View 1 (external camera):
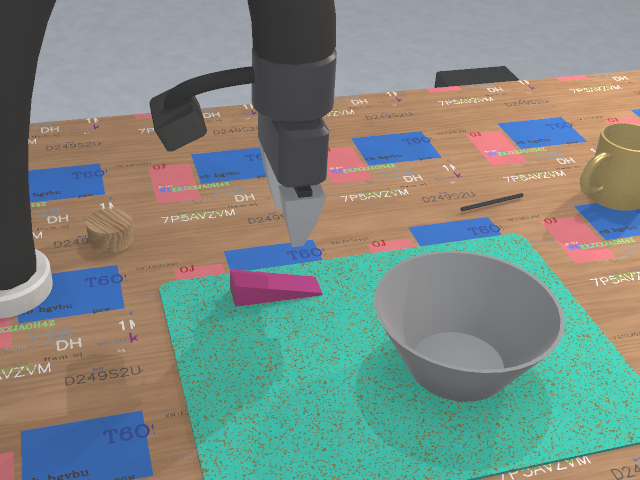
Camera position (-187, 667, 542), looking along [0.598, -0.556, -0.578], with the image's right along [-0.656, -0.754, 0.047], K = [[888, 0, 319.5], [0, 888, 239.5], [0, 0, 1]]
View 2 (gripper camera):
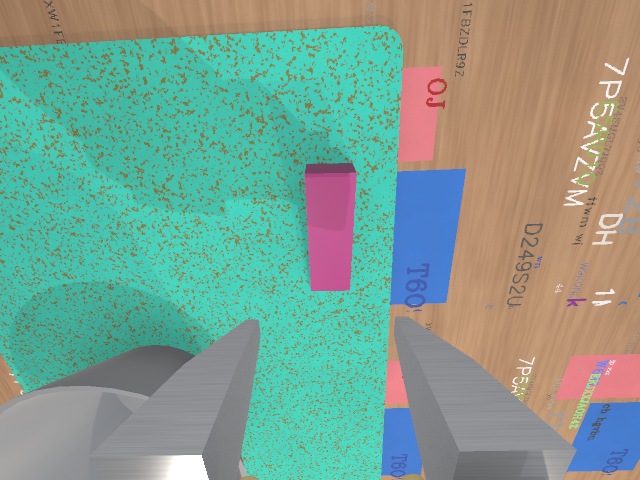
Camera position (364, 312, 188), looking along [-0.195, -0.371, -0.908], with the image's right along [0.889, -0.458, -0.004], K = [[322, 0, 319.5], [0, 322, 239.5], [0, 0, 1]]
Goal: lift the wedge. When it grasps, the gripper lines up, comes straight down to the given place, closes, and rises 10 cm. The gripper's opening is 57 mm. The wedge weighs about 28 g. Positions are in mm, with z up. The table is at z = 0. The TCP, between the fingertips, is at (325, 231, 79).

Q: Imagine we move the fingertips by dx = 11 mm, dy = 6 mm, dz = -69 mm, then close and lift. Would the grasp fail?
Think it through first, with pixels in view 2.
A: Open fingertips: (289, 238) and (383, 235)
Their height above the table: 10 mm
Way in: clear.
The fingers overlap it by 5 mm from their tips.
Width at the pads: 26 mm
Once gripped, the pads press on it head-on.
Weight: about 28 g
Center of mass: (330, 219), 11 mm horizontally from the middle of where it's gripped
The pads can hold that.
Answer: No.

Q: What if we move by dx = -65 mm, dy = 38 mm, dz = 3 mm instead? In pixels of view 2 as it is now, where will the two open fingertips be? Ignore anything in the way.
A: (74, 325) and (211, 322)

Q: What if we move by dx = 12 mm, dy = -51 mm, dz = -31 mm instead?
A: (336, 347) and (437, 345)

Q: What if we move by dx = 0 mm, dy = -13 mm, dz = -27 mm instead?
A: (281, 309) and (392, 307)
